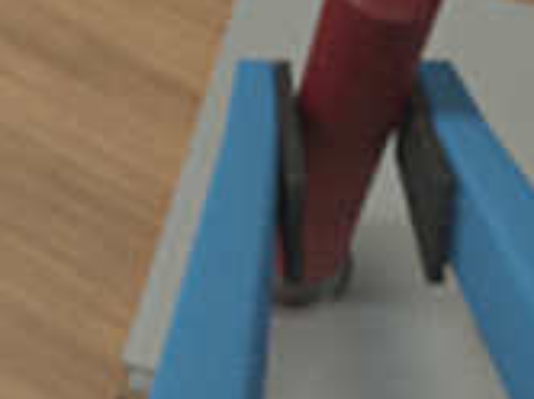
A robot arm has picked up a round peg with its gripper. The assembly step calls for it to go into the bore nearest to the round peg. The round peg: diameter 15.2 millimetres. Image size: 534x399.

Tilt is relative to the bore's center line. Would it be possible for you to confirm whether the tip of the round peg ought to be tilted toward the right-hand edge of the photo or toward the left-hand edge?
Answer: It ought to be tilted toward the right-hand edge.

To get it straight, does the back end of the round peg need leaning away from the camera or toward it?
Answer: Toward the camera

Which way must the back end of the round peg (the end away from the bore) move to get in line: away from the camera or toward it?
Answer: Toward it

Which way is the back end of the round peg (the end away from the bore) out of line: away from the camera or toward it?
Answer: Away from the camera

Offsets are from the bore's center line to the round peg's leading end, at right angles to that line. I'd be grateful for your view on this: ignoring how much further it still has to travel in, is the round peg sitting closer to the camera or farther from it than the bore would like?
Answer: farther
